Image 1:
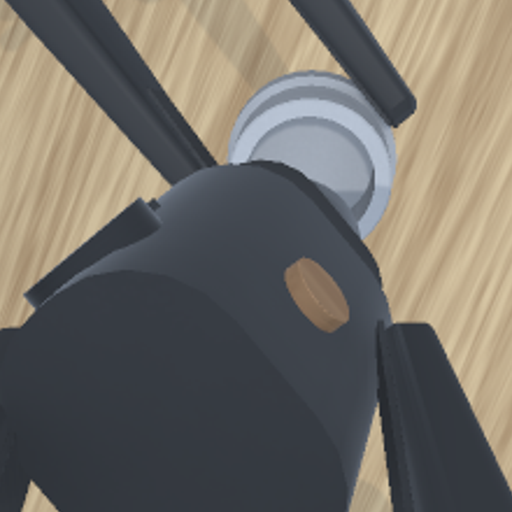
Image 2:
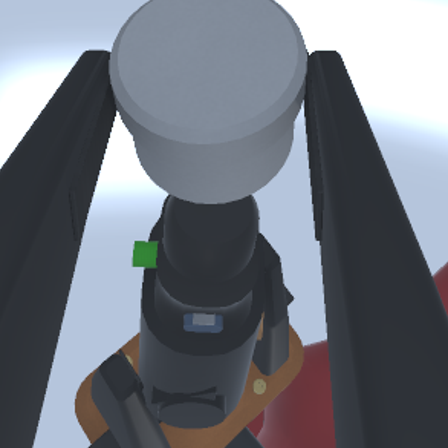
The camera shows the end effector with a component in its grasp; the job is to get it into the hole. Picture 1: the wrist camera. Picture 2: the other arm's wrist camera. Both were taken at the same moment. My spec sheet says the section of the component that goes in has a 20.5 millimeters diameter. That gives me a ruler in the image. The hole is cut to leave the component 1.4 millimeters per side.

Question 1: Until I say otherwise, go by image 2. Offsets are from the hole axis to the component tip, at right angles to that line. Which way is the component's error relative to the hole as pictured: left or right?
Left

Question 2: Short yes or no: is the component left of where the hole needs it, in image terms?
Yes
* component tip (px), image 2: [213, 206]
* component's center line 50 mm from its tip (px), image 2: [198, 315]
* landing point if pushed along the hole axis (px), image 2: [206, 129]
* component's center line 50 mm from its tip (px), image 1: [218, 365]
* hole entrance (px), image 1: [309, 180]

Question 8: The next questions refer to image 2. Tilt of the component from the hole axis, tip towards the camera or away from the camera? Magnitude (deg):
away, 5°

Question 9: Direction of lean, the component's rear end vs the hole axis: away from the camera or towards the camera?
towards
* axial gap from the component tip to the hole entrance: 30.2 mm
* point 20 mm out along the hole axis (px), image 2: [218, 182]
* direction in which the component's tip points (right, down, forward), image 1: [0.20, -0.22, 0.96]
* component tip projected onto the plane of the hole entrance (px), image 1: [303, 184]

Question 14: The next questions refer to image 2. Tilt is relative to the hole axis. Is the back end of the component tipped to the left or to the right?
left

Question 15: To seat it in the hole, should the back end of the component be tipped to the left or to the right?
right
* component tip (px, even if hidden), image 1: [298, 234]
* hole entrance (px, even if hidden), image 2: [214, 129]
